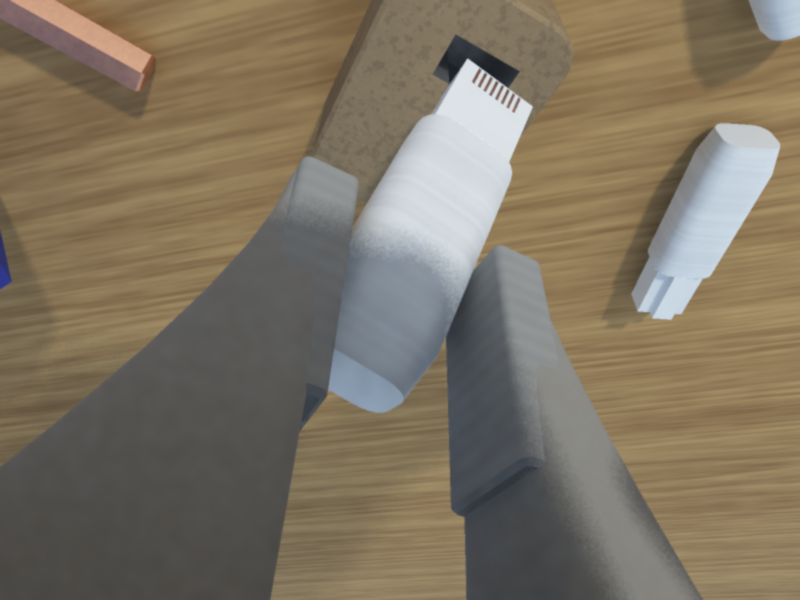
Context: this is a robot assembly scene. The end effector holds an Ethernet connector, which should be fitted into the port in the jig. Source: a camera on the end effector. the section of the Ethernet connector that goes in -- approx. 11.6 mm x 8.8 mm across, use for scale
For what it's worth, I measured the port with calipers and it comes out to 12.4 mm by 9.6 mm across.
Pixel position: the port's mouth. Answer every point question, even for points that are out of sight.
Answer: [475, 73]

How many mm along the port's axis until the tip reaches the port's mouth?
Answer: 12.0 mm

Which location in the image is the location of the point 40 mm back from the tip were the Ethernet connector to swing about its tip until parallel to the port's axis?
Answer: [518, 285]

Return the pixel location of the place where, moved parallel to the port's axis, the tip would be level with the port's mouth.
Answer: [483, 63]

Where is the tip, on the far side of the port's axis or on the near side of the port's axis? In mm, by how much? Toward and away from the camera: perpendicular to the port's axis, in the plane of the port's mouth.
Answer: near side, 1.3 mm

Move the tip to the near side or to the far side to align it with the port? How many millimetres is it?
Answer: far side, 1.3 mm

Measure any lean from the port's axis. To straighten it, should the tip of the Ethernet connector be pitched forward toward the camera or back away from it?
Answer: The tip should be pitched back away from the camera.

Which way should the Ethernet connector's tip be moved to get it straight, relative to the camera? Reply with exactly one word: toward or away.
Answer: away

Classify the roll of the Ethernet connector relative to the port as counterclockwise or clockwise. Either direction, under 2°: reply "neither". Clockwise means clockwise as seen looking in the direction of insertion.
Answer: neither
